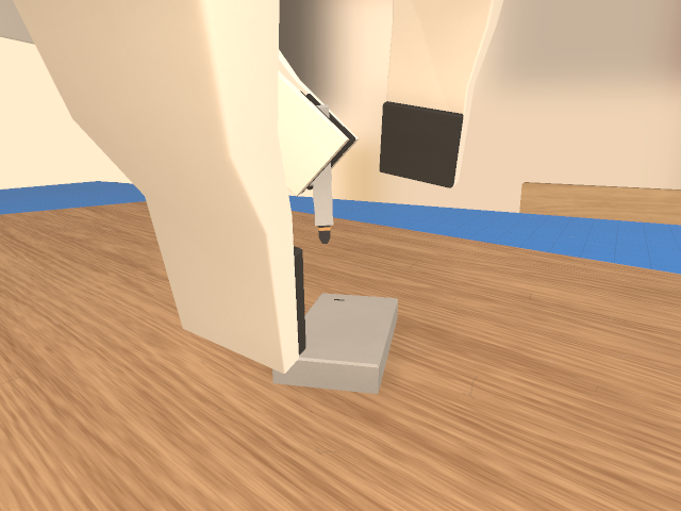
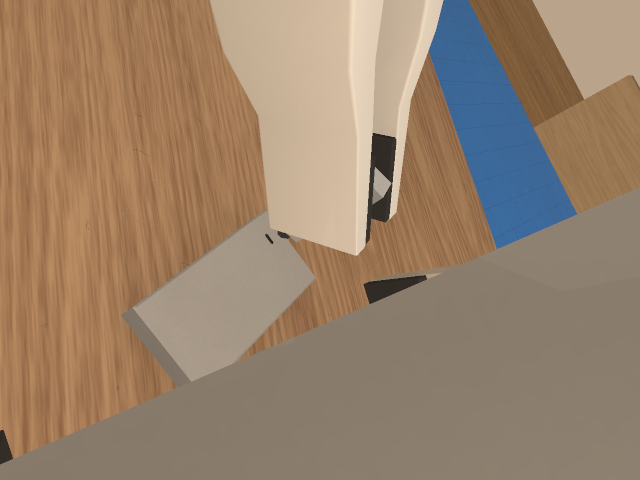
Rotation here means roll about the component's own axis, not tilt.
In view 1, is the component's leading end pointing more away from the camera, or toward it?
Away
